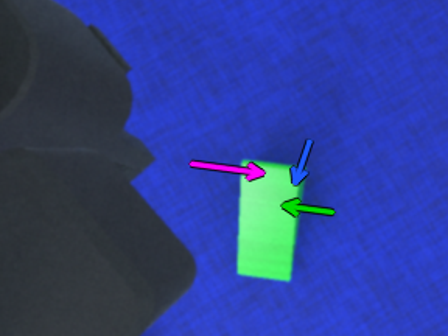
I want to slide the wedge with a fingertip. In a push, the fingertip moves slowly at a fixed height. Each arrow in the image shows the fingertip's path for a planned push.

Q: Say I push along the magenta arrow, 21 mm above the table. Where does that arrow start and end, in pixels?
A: From (192, 163) to (261, 173)

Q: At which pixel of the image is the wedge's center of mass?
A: (271, 204)

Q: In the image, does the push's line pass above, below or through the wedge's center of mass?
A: Above it

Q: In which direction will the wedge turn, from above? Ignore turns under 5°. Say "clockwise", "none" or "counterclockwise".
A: clockwise
